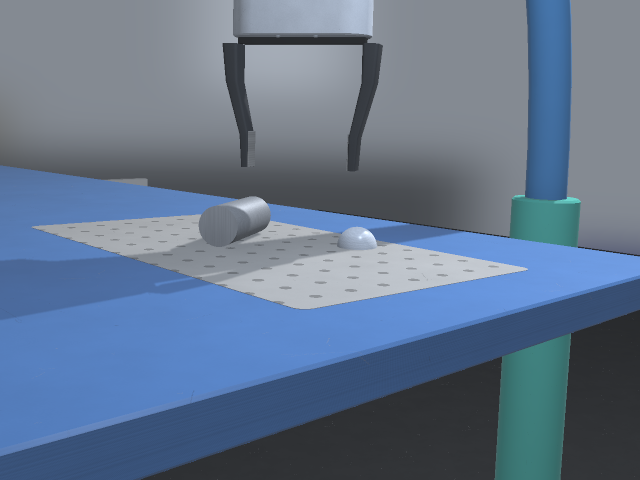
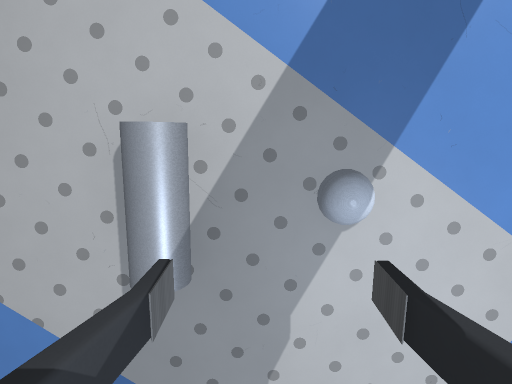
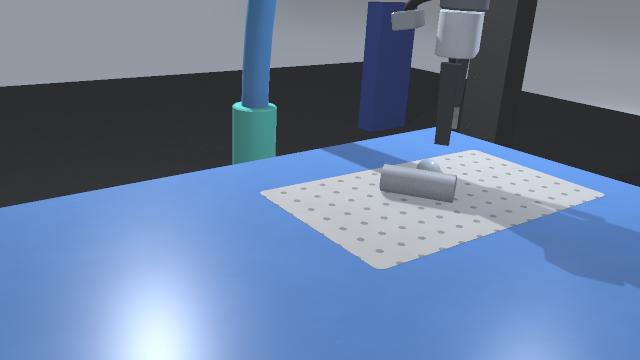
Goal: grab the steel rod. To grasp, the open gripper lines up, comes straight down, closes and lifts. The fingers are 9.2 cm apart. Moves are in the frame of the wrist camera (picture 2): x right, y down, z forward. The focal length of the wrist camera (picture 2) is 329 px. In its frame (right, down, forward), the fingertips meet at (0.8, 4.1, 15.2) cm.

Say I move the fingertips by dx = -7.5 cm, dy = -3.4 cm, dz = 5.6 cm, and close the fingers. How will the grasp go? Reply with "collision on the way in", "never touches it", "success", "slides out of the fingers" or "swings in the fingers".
success

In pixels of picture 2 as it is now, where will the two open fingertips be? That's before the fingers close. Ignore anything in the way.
(77, 202) and (222, 203)

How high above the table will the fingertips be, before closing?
1.2 cm
